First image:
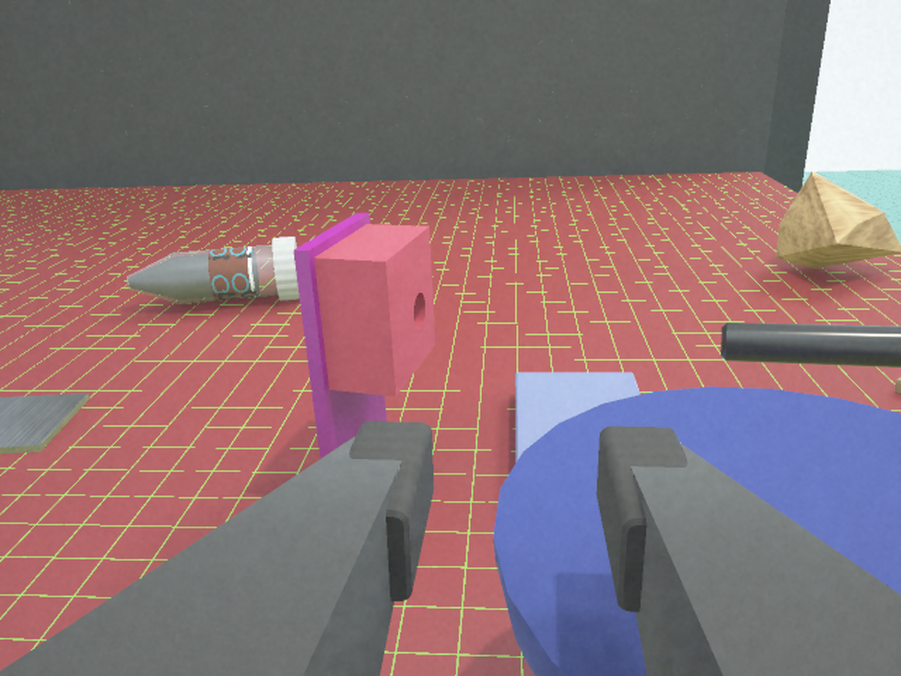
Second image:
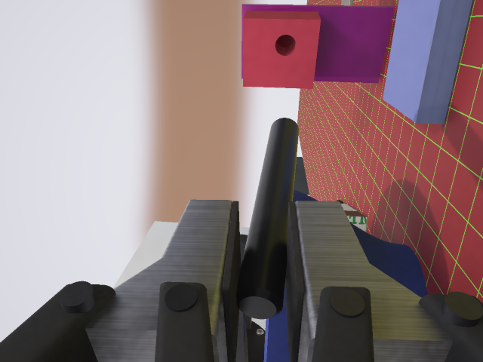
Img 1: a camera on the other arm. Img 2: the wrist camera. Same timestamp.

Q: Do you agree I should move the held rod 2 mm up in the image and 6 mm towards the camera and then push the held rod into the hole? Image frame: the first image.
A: Not yet. That move goes the wrong way. Tilt the held rod's tail end 3° down in the image and 4° away from the camera, pivoting on its leading end. Shift the held rod 2 mm up in the image and 6 mm away from the camera. Then push it straight in.
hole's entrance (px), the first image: [419, 310]
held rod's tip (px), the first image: [721, 341]
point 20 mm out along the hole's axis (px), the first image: [488, 315]
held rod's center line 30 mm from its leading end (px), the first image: [860, 345]
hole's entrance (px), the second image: [285, 45]
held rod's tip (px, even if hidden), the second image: [285, 128]
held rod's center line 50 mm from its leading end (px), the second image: [268, 235]
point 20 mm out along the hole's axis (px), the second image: [285, 57]
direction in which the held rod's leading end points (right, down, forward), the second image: [0.18, -0.59, 0.78]
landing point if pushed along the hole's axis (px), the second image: [284, 58]
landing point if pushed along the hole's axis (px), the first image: [412, 318]
